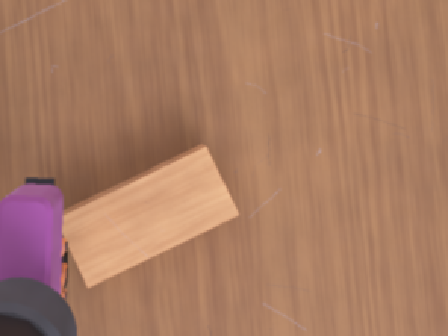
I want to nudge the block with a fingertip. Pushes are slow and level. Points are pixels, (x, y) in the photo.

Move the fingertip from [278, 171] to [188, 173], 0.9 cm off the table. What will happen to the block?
It slides, and turns counterclockwise by about 10° (seen from above).
